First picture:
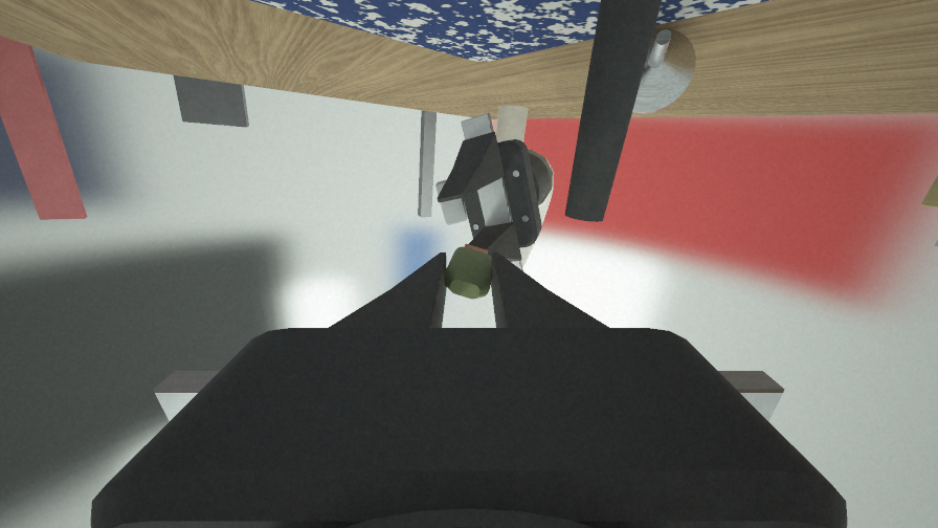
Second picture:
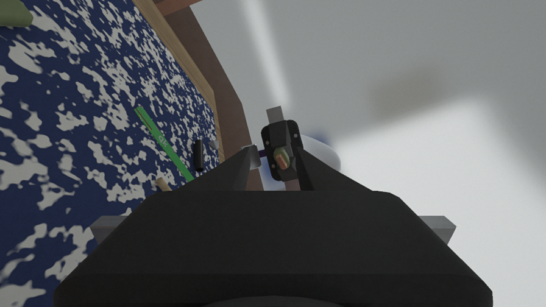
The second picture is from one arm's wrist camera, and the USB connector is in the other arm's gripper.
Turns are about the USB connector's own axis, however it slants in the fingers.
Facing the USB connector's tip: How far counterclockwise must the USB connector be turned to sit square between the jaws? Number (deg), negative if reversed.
-16
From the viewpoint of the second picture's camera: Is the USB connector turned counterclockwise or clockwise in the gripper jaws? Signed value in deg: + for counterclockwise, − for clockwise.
16
